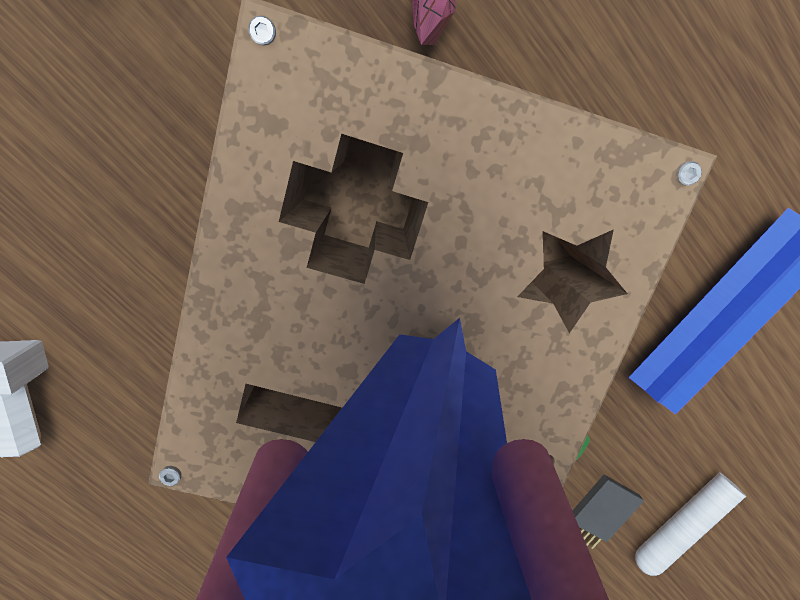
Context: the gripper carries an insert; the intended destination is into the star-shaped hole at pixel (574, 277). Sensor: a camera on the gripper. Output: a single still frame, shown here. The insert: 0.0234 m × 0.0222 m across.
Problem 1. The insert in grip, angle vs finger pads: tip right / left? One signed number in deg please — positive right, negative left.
8
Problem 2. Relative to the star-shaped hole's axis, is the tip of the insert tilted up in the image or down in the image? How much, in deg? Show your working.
Tip at (441, 366)
50 mm back along its center line: (418, 455)
If it were straight, that would be at (480, 519)
The difference has a component of 57.9 px up in the image
At about 6.09 px/mm, that's 57.9 / 6.09 = 9.5 mm
Its tail end leans asin(9.5 / 50) = 11° that way, so its tip points down in the image
=> 11 degrees down
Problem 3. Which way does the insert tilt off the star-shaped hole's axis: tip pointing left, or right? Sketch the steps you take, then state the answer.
Tip at (441, 366)
50 mm back along its center line: (418, 455)
If it were straight, that would be at (480, 519)
The difference has a component of 62.0 px left
At about 7.19 px/mm, that's 62.0 / 7.19 = 8.6 mm
Its tail end leans asin(8.6 / 50) = 10° that way, so its tip points right
=> right
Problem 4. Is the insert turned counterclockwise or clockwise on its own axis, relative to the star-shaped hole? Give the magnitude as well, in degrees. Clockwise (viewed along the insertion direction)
17 degrees counterclockwise
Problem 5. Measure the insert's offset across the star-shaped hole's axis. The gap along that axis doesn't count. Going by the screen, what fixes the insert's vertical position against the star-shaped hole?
Bring it higher
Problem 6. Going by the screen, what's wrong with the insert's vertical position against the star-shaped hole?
It's low
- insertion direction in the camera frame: [-0.04, -0.30, 0.95]
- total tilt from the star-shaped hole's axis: 15 degrees
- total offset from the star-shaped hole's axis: 36.8 mm
